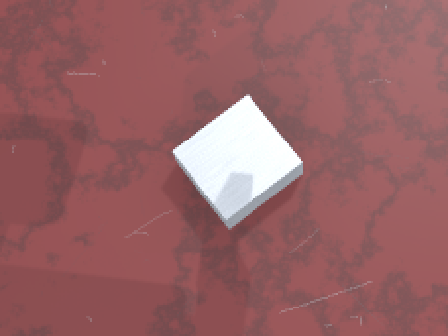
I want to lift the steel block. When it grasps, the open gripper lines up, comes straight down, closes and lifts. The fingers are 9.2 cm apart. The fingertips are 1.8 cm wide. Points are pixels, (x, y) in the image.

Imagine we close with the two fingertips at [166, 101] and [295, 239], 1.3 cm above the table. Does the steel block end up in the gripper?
Yes
